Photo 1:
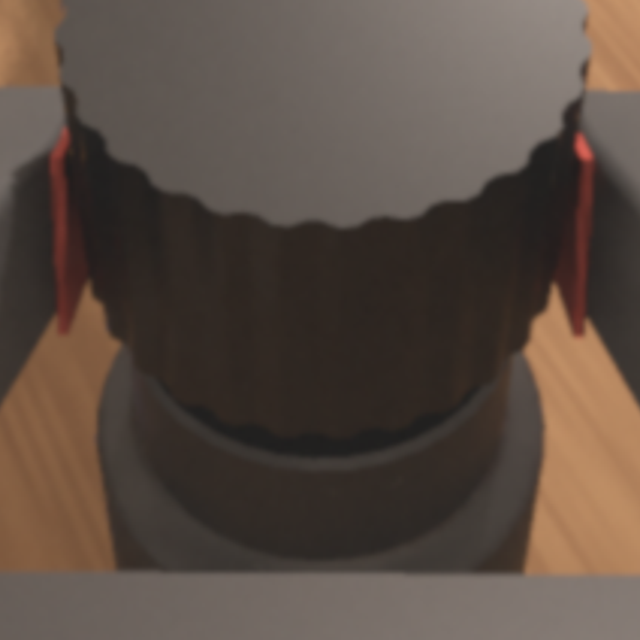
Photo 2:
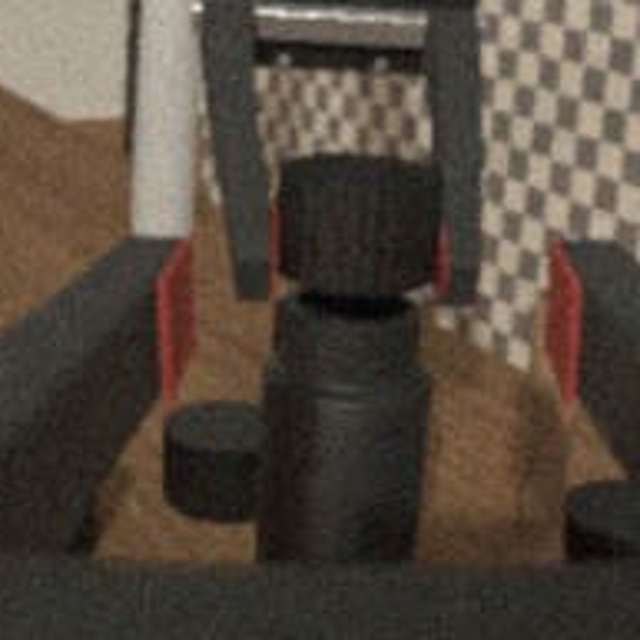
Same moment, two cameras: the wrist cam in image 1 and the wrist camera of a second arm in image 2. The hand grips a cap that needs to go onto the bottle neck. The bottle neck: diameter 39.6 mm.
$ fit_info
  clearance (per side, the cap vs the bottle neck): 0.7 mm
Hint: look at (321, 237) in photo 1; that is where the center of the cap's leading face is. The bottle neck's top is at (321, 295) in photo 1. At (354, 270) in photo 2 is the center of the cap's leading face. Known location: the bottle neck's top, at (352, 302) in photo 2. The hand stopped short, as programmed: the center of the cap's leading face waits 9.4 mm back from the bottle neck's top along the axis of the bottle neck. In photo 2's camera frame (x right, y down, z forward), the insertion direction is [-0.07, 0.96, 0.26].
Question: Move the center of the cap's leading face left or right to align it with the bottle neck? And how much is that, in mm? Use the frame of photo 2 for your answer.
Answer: 0 mm

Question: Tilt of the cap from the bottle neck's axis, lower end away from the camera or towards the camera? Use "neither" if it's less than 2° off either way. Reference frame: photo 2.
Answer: neither

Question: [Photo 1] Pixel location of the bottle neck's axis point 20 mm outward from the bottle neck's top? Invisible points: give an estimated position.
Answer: (322, 161)

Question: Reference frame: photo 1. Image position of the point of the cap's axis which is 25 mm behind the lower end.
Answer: (323, 51)

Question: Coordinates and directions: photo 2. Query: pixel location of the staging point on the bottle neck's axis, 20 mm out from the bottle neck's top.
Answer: (357, 234)

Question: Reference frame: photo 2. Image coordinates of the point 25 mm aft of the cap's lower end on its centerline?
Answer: (361, 183)

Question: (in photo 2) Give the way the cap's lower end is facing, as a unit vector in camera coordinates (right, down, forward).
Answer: [-0.07, 0.96, 0.26]

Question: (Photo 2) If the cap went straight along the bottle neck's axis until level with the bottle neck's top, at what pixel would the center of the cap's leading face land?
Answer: (352, 302)

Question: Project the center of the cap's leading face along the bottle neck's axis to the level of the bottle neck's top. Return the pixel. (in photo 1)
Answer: (321, 297)
